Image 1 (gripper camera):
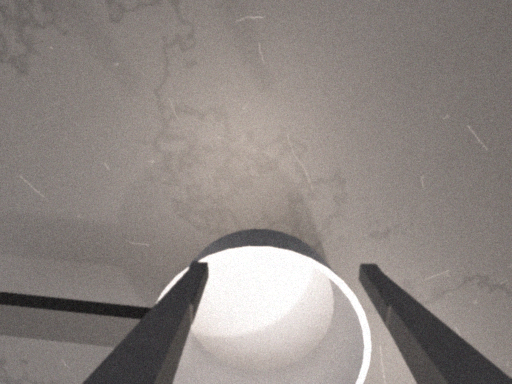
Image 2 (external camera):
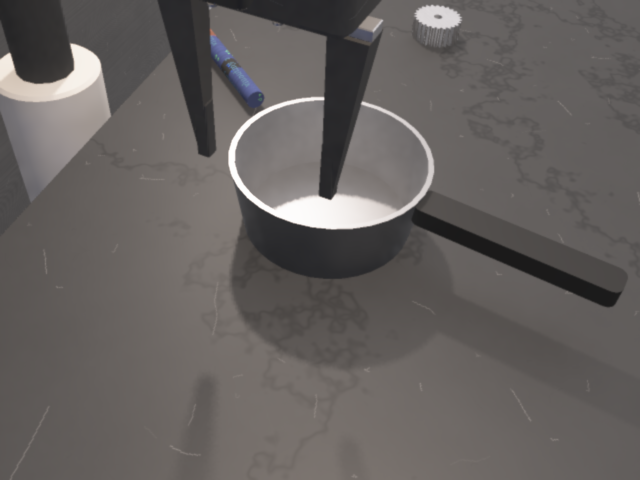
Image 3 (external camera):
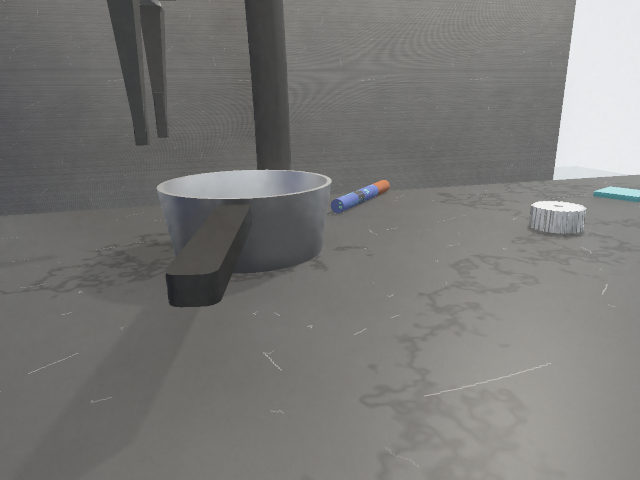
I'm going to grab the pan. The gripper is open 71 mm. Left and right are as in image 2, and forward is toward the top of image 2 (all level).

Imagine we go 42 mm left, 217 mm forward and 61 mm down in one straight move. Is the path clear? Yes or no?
No
